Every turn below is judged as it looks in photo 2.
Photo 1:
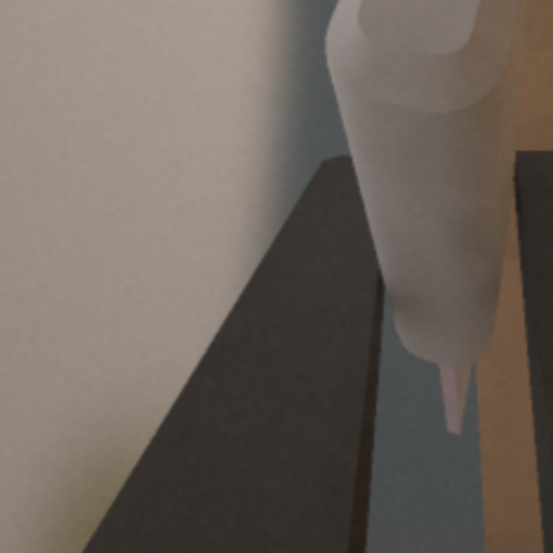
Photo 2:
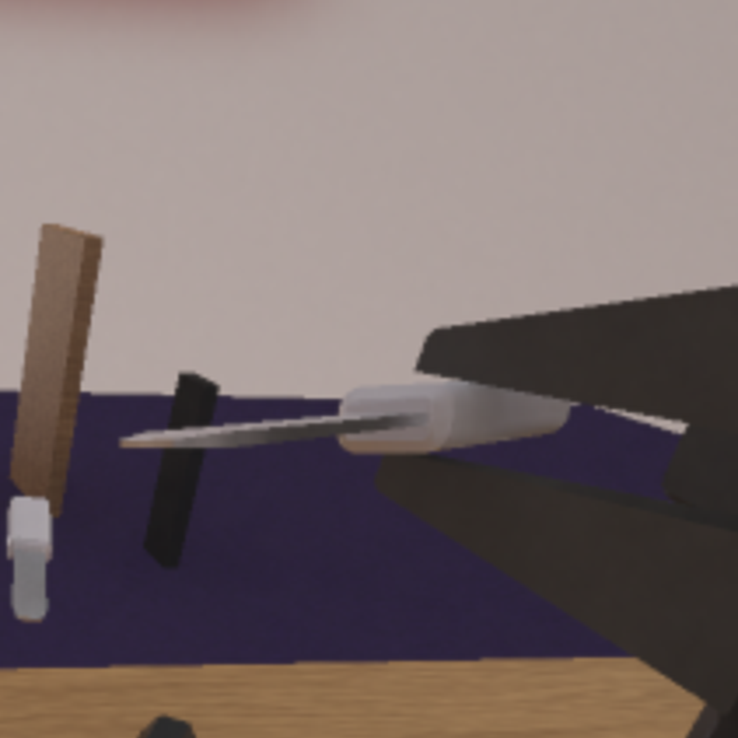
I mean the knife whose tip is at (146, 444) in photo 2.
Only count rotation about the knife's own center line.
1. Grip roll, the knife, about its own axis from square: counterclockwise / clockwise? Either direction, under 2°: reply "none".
Counterclockwise
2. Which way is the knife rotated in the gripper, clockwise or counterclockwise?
Counterclockwise
